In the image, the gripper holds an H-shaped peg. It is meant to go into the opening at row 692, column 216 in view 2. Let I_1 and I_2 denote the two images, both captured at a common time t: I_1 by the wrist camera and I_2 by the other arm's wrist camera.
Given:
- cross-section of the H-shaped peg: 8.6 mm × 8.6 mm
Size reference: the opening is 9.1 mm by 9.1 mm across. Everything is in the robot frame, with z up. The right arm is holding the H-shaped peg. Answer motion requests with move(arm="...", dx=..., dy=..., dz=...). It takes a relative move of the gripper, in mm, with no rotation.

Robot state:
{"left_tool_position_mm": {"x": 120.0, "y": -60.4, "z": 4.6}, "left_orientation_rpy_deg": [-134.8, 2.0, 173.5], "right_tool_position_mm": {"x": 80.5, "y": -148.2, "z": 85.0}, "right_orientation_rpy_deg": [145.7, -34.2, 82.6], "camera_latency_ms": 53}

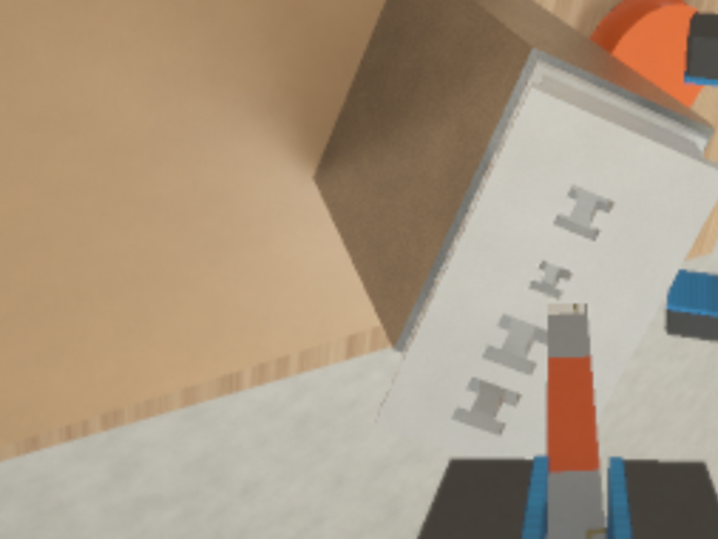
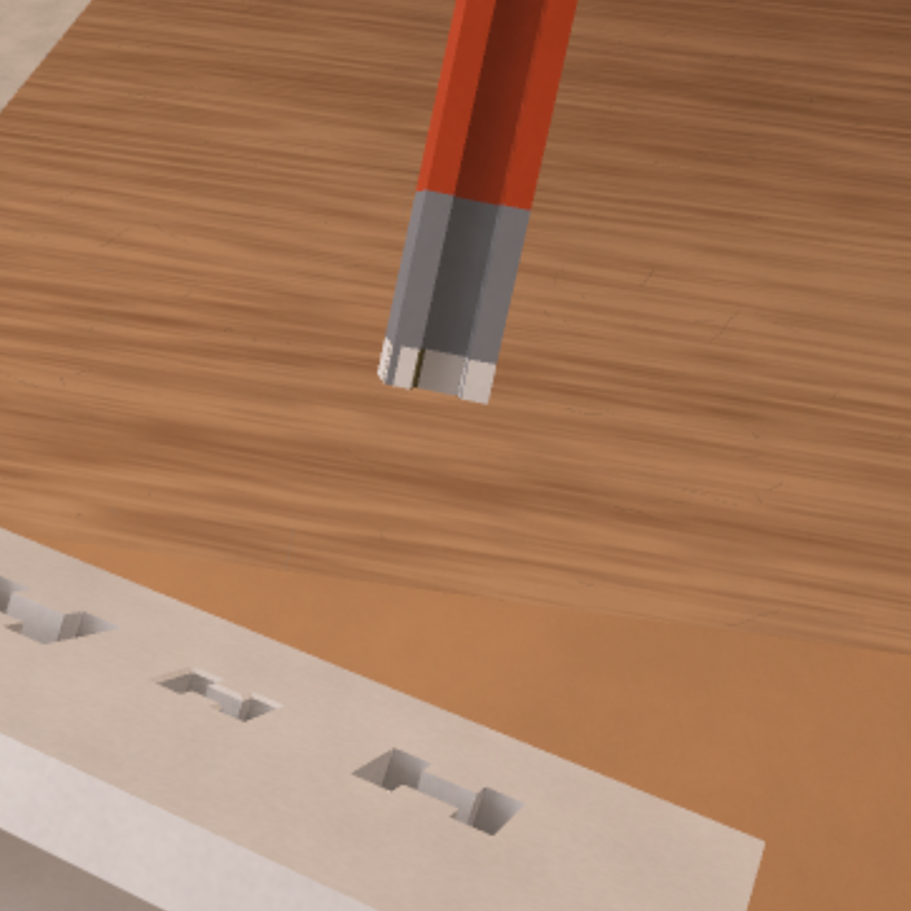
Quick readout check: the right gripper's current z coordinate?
85.0
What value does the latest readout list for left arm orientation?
[-134.8, 2.0, 173.5]
